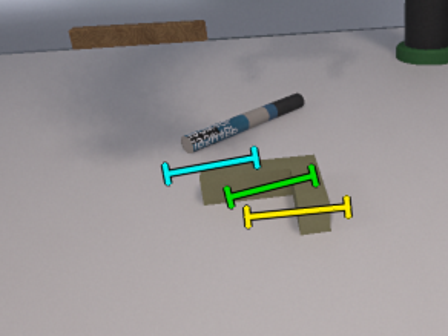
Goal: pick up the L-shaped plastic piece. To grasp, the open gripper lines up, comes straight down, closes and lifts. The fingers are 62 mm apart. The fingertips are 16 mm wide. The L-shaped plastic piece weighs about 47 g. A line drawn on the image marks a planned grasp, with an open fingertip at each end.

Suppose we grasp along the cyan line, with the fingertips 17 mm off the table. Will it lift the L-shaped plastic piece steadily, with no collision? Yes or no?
No
